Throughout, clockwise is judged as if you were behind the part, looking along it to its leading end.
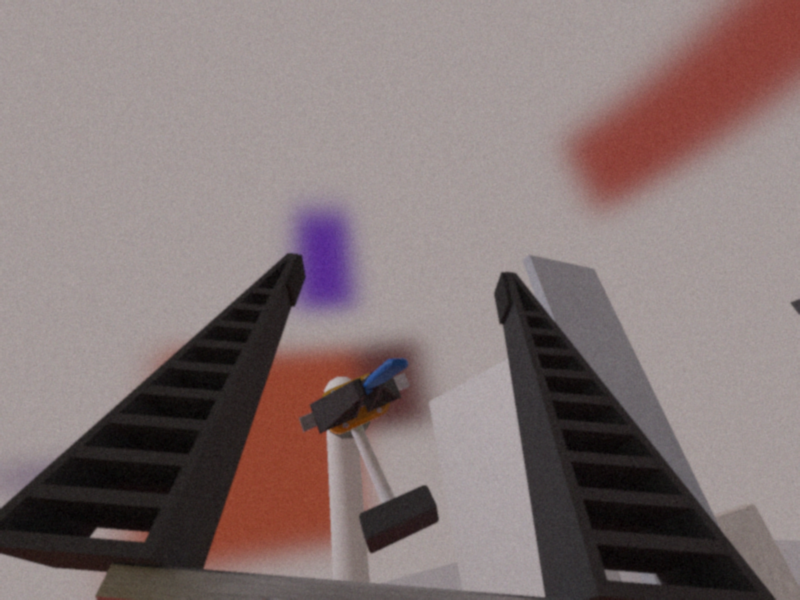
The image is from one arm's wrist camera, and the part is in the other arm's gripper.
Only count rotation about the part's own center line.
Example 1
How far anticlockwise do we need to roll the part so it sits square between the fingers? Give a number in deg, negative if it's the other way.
-18
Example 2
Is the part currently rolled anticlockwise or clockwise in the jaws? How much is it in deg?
anticlockwise, 18°
